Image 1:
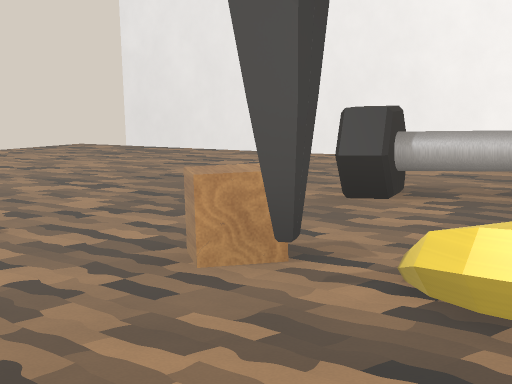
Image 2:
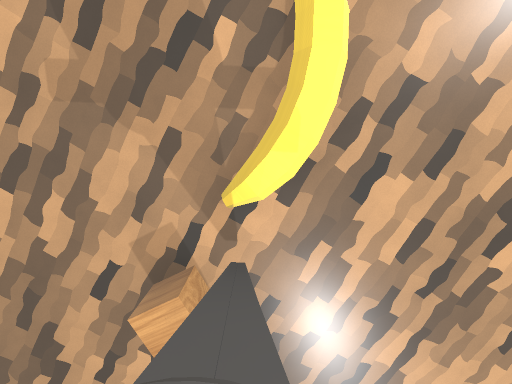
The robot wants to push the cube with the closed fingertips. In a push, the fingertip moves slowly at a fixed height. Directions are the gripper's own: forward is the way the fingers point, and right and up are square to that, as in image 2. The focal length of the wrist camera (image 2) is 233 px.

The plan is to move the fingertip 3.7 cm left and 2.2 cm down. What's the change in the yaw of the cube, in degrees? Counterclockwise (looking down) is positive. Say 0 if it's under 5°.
25

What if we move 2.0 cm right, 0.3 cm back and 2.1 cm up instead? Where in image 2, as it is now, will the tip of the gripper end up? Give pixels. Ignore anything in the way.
(269, 239)
